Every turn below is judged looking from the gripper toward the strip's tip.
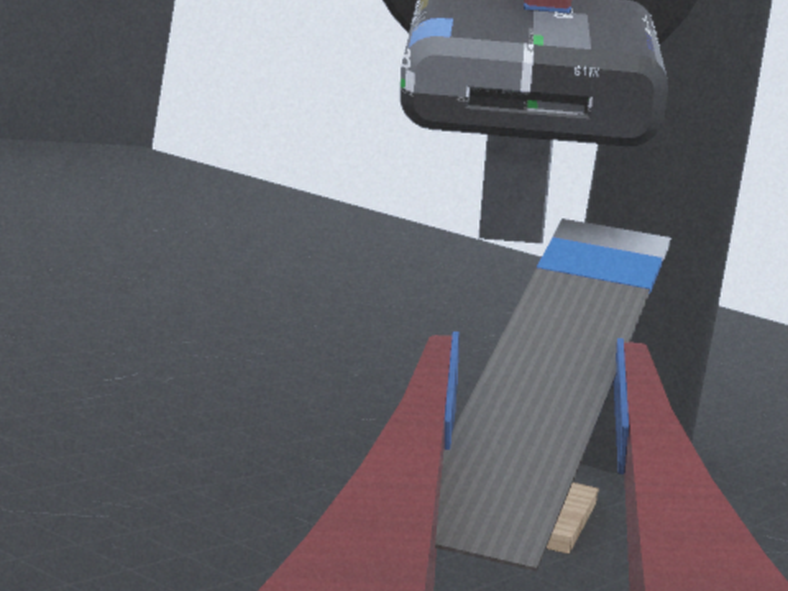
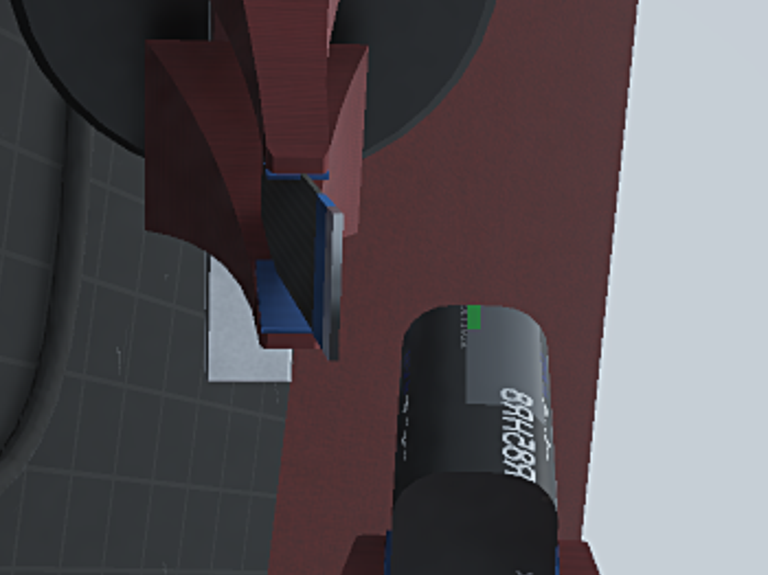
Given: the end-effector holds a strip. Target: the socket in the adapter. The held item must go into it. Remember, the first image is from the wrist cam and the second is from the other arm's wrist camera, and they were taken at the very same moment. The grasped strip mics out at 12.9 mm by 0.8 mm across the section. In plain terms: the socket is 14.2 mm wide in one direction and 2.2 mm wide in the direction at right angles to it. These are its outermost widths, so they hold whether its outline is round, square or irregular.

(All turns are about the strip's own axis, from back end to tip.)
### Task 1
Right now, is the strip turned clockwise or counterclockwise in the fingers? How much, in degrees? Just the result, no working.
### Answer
Counterclockwise, 2°
